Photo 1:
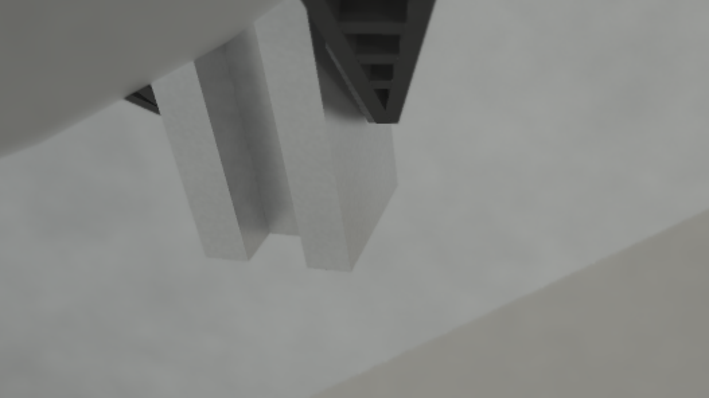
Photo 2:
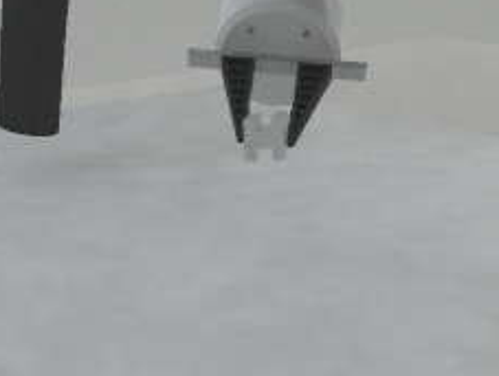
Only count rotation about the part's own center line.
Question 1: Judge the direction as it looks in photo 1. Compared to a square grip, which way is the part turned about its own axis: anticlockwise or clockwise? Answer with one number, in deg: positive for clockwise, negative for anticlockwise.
8
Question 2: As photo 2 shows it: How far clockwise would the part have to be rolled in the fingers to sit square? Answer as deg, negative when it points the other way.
8
